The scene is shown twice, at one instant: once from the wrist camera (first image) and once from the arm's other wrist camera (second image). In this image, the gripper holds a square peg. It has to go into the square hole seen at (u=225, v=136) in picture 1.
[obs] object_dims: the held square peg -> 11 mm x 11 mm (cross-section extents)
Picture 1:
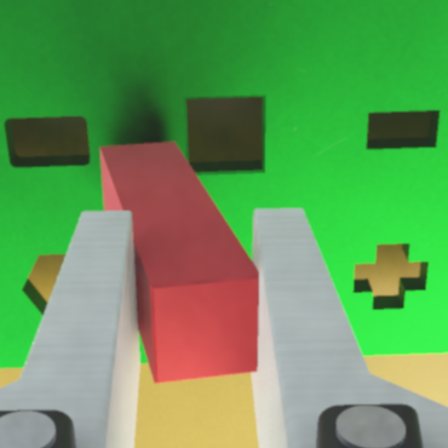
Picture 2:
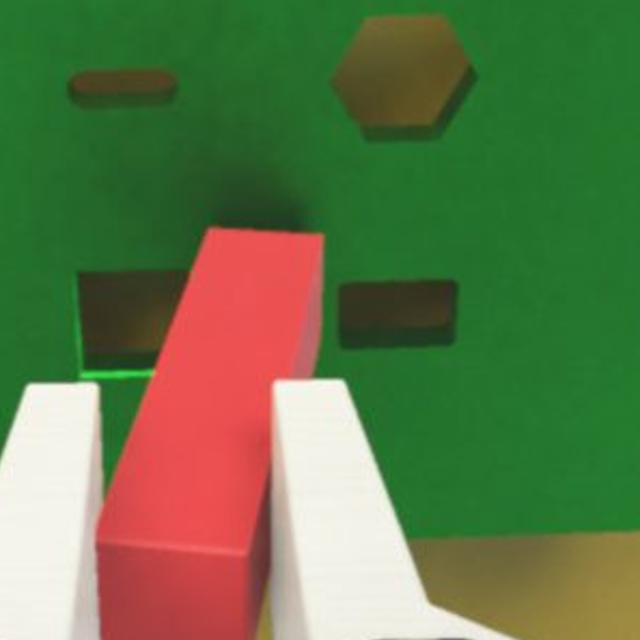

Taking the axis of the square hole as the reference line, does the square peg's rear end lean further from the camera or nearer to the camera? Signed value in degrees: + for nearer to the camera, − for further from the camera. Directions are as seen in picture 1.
4
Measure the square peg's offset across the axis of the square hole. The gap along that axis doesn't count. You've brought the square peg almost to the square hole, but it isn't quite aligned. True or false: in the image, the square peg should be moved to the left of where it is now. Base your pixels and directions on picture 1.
False
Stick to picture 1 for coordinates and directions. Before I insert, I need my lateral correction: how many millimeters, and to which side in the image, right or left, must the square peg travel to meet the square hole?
13 mm, right
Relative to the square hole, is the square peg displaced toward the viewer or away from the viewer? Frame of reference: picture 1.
Away from the viewer
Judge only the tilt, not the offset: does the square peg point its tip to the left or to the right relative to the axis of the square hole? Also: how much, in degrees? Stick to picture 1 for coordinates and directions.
10 degrees left
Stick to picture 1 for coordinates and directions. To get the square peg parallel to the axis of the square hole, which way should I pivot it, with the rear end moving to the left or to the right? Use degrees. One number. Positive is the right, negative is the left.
-10
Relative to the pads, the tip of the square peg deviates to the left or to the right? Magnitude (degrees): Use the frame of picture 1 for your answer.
10 degrees left
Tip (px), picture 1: (139, 179)
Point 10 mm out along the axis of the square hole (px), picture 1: (227, 158)
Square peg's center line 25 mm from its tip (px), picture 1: (166, 239)
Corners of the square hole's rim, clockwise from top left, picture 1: (186, 100), (263, 97), (262, 170), (188, 173)
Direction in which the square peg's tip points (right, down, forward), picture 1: [-0.20, -0.44, 0.88]
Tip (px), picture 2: (265, 281)
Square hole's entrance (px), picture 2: (135, 323)
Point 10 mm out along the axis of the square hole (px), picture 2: (132, 369)
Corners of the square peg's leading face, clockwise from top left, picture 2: (209, 227), (323, 234), (320, 334), (210, 326)
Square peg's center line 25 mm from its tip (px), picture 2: (226, 416)
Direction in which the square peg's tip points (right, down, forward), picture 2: [0.16, -0.48, 0.86]
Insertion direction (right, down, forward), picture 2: [-0.03, -0.44, 0.90]
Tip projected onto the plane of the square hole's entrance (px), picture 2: (264, 270)
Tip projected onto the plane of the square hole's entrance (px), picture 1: (139, 173)
